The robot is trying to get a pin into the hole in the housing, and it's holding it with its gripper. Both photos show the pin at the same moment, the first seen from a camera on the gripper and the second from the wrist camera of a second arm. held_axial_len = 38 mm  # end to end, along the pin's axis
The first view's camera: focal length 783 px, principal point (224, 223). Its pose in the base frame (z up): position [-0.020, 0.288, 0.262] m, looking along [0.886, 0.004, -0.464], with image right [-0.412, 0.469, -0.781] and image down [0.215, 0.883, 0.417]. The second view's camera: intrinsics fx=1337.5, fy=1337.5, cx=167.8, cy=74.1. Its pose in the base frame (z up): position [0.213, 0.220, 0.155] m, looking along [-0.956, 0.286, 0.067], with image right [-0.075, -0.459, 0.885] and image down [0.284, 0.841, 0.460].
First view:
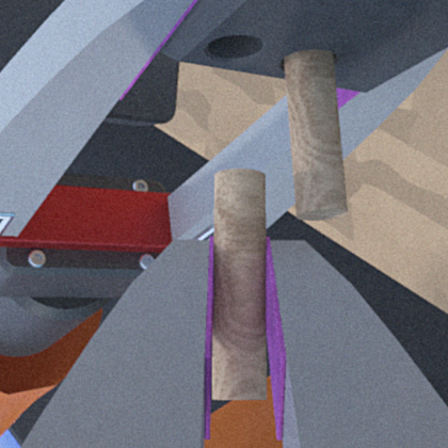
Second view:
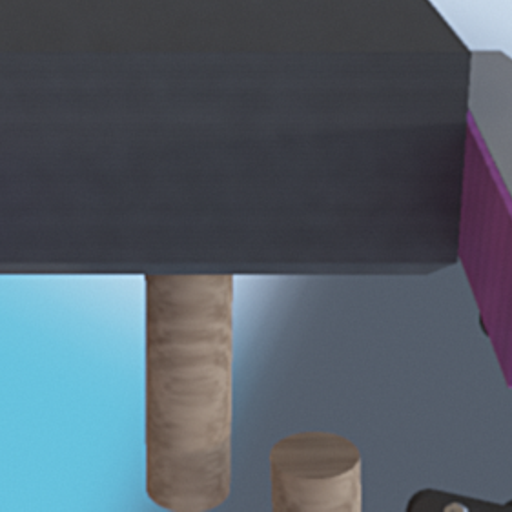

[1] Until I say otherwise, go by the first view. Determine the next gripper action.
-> Tilt the pin's rear end 3.7° to the right, pivoting on its leading end. Shift the pin 0.6 mm to the right and 6.3 mm toward the viewer. Then push it straight in.
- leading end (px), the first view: (240, 175)
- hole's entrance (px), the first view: (235, 48)
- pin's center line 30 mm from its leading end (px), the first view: (239, 352)
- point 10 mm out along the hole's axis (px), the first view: (239, 104)
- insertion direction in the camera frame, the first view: [-0.06, -0.98, 0.21]
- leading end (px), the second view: (314, 454)
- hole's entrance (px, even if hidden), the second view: (342, 239)
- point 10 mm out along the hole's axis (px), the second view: (338, 331)
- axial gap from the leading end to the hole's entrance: 20.5 mm
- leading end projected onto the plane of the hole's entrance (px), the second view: (321, 263)
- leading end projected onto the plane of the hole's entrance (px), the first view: (232, 64)
